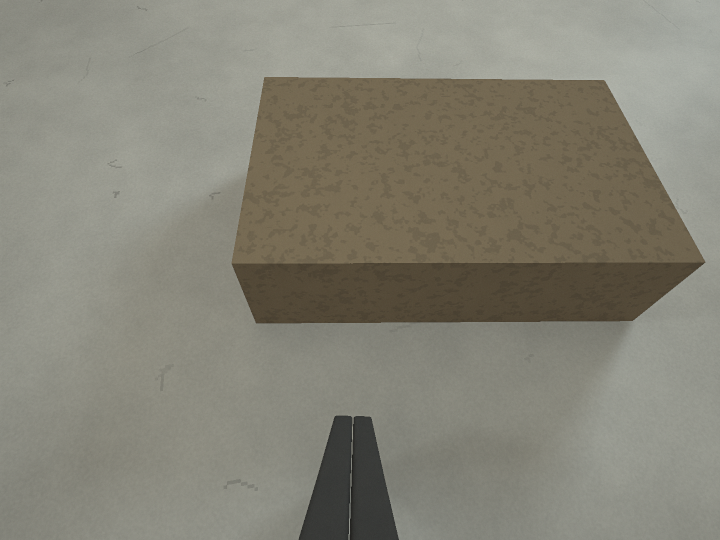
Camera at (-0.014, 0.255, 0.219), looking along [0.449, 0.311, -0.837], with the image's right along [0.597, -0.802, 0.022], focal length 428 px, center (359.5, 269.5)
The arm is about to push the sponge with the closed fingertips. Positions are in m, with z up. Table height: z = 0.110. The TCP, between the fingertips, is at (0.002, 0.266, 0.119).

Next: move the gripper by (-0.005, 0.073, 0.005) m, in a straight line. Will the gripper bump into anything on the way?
No.

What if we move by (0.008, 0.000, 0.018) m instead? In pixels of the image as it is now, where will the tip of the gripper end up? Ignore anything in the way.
(378, 386)

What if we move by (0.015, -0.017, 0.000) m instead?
(454, 433)
